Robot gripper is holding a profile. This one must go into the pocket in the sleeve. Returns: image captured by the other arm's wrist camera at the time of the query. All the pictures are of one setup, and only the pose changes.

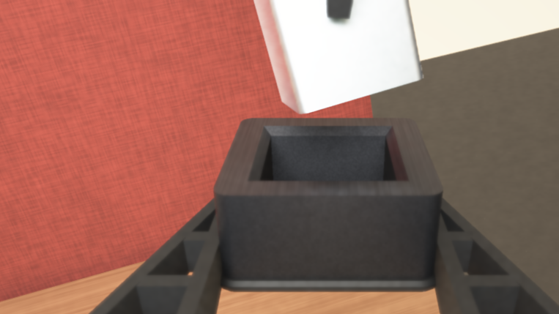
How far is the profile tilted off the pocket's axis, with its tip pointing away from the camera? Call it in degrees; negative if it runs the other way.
-8
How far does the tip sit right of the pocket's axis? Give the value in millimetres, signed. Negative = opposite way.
4.5
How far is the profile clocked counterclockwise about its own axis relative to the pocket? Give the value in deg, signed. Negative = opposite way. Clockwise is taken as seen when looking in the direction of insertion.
14
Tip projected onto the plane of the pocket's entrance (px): (346, 135)
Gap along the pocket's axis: 11.9 mm

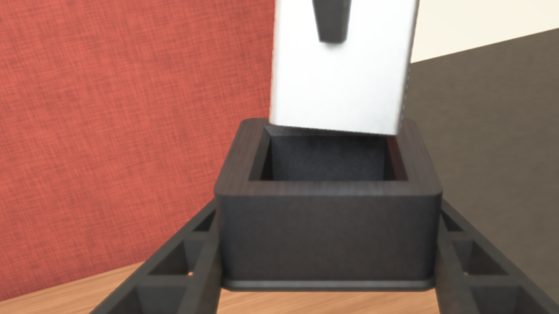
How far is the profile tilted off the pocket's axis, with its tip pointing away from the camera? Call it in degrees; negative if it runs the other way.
-4
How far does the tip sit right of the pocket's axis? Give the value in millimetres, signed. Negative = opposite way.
1.2
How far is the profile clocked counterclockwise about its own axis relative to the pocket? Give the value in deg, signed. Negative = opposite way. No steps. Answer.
1
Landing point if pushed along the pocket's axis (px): (333, 138)
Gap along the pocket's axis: 6.8 mm

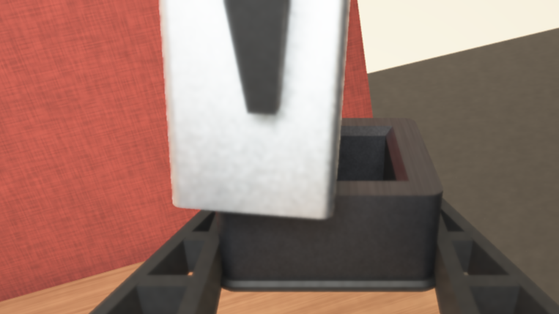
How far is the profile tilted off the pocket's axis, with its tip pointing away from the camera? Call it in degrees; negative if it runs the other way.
-2
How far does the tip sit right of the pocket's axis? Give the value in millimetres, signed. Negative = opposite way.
-14.6
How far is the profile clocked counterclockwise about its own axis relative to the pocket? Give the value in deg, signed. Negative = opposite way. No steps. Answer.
-3
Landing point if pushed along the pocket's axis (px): (264, 188)
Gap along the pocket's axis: 1.6 mm

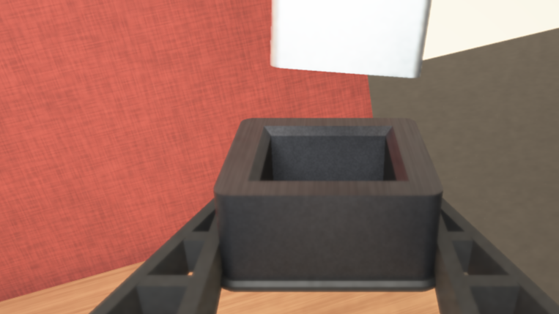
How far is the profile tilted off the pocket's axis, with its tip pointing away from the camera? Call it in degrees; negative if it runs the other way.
0
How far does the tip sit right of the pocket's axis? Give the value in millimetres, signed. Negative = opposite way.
3.5
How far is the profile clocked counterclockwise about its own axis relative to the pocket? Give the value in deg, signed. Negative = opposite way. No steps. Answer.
0
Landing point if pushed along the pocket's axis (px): (342, 152)
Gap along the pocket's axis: 23.2 mm

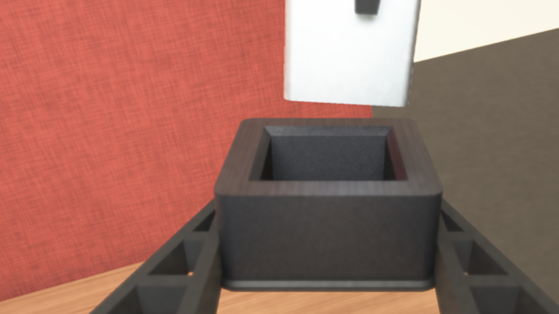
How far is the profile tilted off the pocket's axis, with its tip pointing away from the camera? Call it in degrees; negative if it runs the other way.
0
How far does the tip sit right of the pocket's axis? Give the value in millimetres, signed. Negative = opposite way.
4.0
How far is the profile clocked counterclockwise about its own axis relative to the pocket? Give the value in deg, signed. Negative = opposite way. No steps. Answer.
0
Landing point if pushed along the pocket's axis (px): (344, 126)
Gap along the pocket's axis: 10.9 mm
